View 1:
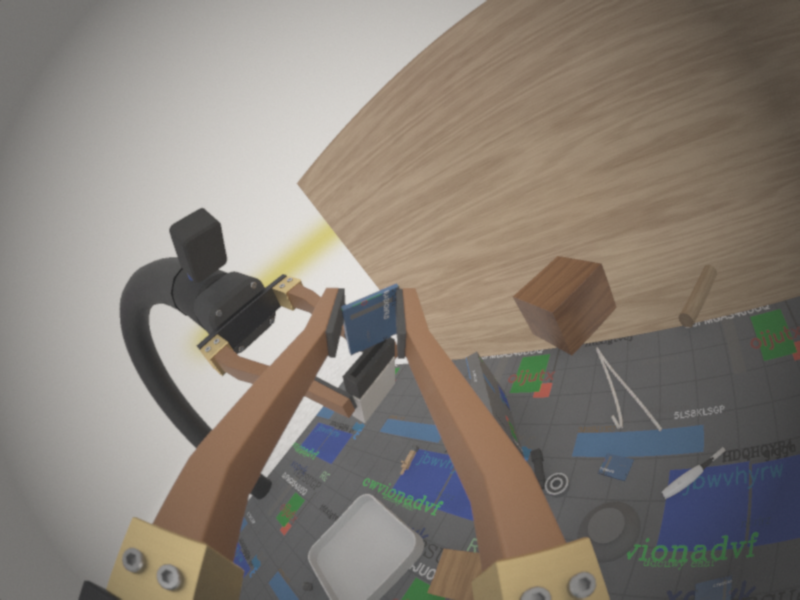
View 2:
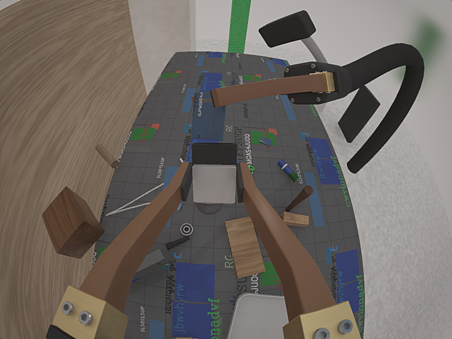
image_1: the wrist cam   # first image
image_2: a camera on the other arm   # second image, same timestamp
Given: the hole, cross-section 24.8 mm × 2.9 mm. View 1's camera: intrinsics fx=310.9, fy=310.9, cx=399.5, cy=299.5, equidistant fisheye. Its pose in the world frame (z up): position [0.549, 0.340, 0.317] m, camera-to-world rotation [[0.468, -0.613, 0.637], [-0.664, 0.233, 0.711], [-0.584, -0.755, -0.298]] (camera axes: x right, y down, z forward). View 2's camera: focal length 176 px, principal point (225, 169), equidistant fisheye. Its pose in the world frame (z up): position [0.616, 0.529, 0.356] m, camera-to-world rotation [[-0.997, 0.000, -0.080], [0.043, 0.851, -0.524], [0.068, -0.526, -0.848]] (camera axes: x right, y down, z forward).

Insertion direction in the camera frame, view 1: [-0.01, 0.72, 0.70]
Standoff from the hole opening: 2.9 mm
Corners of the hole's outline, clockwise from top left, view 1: (382, 337), (387, 339), (355, 377), (350, 374)
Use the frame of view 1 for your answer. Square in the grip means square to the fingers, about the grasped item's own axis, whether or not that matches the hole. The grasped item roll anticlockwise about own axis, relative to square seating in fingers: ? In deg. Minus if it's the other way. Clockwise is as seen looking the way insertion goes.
30
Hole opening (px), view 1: (369, 356)
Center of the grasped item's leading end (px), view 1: (373, 343)
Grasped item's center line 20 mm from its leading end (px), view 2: (208, 109)
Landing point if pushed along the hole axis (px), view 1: (373, 347)
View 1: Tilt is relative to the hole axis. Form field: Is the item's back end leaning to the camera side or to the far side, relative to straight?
The back end leans 5° to the camera side.
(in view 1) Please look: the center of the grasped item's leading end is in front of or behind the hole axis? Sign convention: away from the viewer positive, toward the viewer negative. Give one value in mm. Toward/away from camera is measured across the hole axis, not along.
5.1
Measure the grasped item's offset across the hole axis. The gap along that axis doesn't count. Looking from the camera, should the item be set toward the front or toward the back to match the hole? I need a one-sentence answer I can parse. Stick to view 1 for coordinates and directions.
It should be set toward the front.
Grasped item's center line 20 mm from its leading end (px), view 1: (371, 316)
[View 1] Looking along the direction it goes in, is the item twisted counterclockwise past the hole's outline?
No.
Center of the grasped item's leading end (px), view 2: (206, 139)
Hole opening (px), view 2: (214, 143)
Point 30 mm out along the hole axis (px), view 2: (215, 99)
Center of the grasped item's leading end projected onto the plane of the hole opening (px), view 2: (206, 143)
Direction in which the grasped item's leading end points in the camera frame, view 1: [-0.03, 0.66, 0.75]
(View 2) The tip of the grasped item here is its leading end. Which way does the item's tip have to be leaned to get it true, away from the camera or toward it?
Away
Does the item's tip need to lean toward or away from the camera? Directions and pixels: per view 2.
It needs to lean away from the camera.
